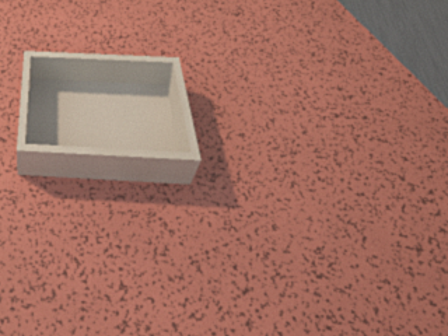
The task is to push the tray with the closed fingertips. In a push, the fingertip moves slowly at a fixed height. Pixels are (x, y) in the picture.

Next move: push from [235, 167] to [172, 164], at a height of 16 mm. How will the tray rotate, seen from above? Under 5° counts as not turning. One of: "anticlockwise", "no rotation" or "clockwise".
clockwise
